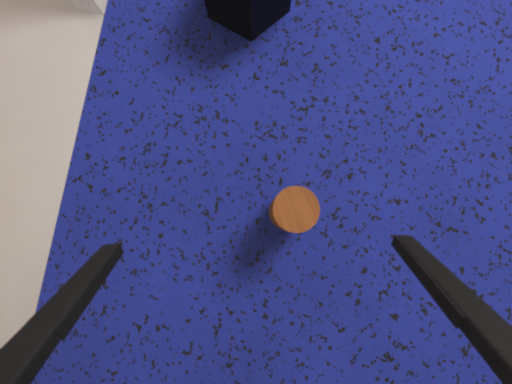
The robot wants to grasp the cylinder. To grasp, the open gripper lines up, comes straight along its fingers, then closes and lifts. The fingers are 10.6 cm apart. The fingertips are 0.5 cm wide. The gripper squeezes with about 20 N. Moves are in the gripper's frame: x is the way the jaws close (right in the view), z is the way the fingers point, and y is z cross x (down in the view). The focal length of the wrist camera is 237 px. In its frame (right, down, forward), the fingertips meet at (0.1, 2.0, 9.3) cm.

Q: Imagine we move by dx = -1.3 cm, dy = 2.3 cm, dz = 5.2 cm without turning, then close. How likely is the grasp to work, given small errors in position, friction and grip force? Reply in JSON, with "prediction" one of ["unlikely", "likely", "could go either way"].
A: {"prediction": "could go either way"}

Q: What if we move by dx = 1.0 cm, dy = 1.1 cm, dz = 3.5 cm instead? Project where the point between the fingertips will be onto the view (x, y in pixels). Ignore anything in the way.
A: (275, 216)

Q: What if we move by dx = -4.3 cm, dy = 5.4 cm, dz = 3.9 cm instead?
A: (191, 269)

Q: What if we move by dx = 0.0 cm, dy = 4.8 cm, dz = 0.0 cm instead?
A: (259, 319)

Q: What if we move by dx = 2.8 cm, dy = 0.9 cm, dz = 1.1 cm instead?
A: (319, 241)
